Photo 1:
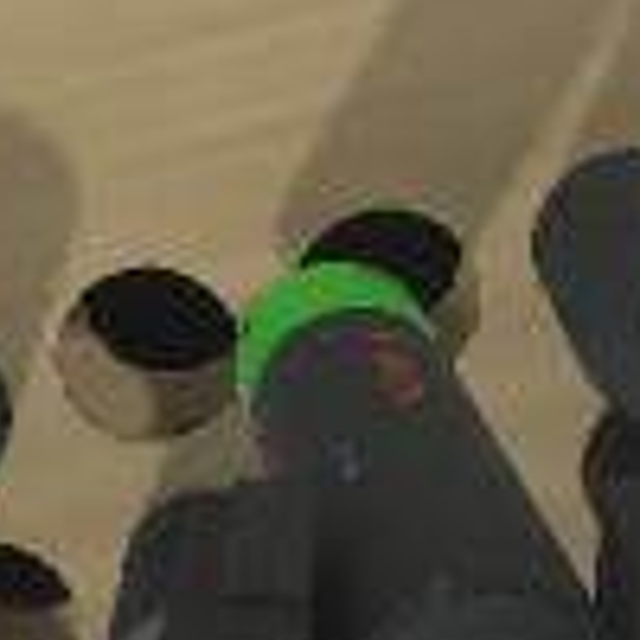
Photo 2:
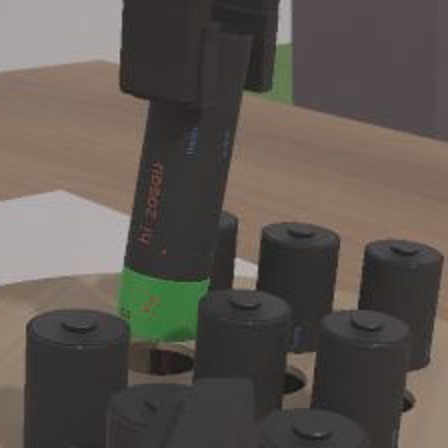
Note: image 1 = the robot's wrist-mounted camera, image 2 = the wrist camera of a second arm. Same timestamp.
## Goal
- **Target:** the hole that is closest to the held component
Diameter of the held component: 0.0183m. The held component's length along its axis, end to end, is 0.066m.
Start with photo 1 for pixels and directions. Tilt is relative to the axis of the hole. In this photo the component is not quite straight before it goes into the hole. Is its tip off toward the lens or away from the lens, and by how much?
Toward the lens, 2°

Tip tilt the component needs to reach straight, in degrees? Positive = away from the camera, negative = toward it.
+2°

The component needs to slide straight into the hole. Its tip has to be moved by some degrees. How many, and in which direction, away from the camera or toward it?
2 degrees, away from the camera.

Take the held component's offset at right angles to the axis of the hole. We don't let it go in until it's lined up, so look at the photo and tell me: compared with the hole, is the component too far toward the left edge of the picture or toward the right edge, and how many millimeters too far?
Toward the left edge, 5.5 mm

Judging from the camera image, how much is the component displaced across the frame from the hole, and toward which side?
5.5 mm toward the left

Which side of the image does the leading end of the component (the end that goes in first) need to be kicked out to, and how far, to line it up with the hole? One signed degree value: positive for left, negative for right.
-7°

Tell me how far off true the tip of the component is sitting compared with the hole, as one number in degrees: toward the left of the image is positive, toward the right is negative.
7°

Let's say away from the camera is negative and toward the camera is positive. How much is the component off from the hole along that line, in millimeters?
-2.0 mm
